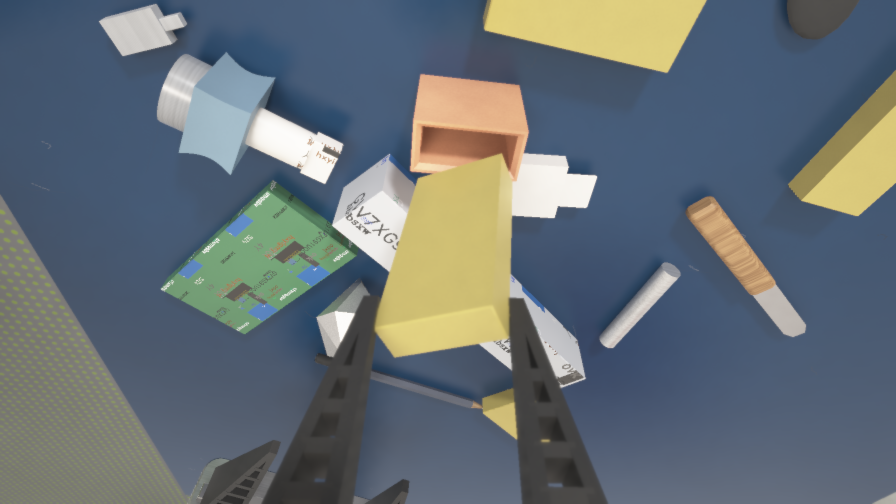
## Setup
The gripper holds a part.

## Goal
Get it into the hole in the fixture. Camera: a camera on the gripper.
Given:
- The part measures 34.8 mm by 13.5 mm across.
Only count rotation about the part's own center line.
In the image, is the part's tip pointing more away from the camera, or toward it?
Away
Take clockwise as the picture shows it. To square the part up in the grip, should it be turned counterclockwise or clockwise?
Clockwise
